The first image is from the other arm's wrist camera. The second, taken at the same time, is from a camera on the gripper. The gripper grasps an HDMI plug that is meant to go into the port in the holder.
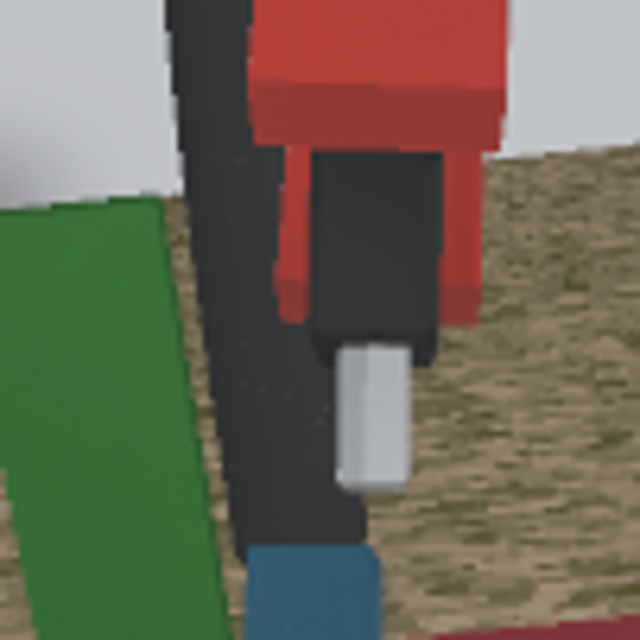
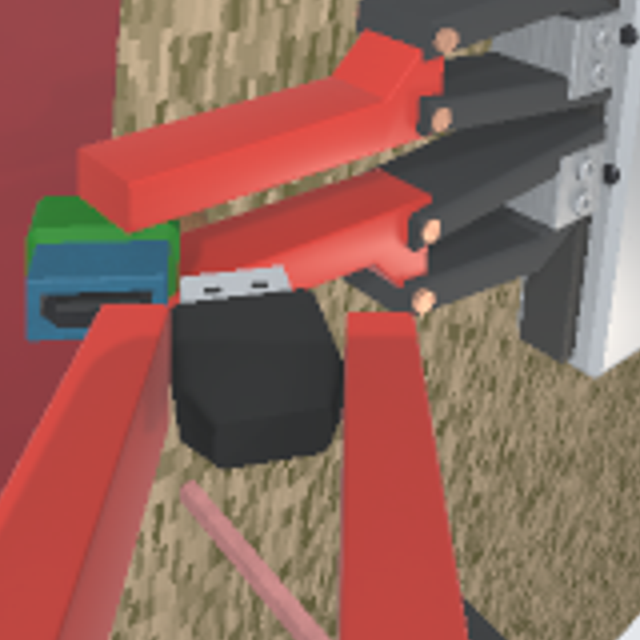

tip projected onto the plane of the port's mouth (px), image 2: [230, 273]
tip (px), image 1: [373, 488]
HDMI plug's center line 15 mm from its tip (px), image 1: [376, 268]

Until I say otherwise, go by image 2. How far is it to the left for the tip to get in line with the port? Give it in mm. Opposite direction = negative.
17.8

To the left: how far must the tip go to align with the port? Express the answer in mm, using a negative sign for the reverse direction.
17.8
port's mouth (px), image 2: [97, 309]
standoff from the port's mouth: 3.0 mm
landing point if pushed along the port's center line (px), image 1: [371, 533]
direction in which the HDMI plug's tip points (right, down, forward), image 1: [0.00, 0.97, -0.24]

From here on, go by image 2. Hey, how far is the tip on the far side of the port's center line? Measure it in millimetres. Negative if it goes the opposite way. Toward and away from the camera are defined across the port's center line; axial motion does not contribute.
-4.8

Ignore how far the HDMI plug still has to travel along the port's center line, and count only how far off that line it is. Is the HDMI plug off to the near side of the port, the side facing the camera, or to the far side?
near

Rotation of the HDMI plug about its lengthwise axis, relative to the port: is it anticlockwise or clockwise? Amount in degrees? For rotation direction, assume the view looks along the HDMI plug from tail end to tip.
2° anticlockwise
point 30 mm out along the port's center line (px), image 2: [74, 468]
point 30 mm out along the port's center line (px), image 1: [334, 189]
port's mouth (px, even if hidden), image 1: [320, 555]
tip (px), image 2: [231, 285]
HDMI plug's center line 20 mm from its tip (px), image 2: [257, 378]
